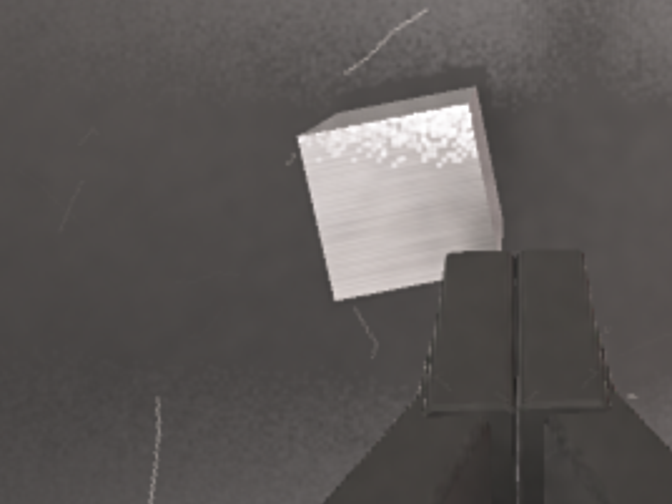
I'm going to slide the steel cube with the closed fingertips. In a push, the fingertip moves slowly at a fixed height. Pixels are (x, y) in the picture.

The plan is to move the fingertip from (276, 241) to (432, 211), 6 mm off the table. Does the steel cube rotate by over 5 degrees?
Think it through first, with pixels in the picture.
In the picture, it goes mostly right.
The center of mass is at (412, 183). Projected to the push's height, it's at (417, 173).
The push's line passes below the center of mass.
Pushing right, below the center of mass, turns it counterclockwise.
Answer: Yes
